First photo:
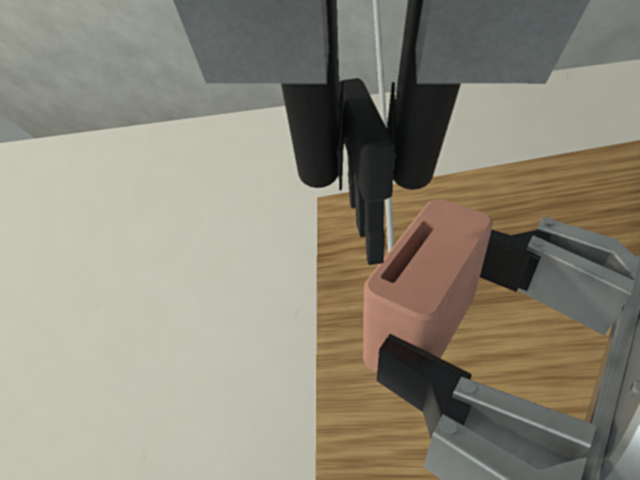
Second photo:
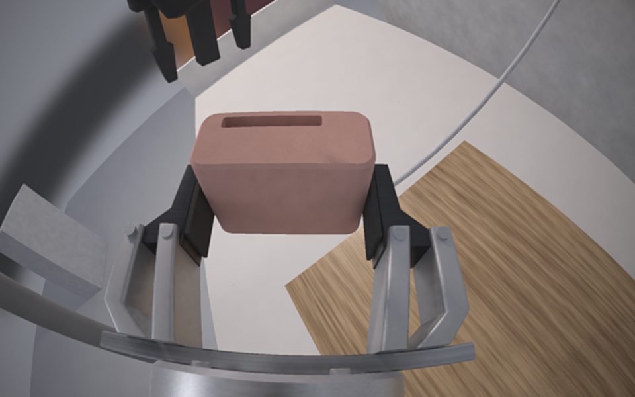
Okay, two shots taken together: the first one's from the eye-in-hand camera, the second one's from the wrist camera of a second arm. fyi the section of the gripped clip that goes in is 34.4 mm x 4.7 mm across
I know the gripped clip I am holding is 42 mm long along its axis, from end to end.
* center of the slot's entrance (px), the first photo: (409, 249)
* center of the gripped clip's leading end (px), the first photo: (365, 230)
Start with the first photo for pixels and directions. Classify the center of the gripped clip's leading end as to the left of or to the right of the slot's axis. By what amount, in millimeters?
left, 15 mm
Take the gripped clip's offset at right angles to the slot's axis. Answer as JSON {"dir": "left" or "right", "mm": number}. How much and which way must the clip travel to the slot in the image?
{"dir": "right", "mm": 15}
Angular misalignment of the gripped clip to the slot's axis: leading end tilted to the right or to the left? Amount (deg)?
right, 1.7°
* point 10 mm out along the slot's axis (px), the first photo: (411, 229)
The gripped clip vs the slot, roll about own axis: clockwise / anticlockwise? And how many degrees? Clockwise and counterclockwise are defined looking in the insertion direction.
anticlockwise, 41.7°
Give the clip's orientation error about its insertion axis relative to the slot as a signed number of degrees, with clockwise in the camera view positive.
-41.7°
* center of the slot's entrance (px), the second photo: (270, 120)
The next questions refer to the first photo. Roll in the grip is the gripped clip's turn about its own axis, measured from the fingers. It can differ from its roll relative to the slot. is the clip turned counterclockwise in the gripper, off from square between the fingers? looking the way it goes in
yes
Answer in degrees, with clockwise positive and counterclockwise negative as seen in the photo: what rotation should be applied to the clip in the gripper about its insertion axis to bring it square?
+11.9°
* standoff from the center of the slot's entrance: 21 mm
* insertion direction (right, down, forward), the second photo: [0.00, 0.57, 0.82]
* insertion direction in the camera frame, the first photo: [0.06, 0.73, 0.68]
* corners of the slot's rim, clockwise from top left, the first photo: (423, 220), (436, 224), (394, 283), (379, 277)
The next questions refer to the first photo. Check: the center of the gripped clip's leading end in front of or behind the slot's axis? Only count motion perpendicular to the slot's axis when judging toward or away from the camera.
in front
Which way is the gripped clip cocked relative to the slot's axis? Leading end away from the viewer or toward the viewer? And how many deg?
toward, 0.7°
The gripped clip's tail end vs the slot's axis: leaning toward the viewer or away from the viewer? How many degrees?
away, 0.7°
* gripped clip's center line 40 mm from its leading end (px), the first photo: (362, 115)
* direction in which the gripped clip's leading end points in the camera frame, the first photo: [0.08, 0.74, 0.67]
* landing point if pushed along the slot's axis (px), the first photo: (364, 276)
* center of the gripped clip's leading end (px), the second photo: (208, 61)
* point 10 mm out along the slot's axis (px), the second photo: (267, 98)
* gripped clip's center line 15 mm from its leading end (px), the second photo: (199, 20)
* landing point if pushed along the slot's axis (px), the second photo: (220, 109)
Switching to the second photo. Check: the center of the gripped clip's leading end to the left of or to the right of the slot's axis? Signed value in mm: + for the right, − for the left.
-17
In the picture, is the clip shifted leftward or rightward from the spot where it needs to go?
It's shifted leftward.
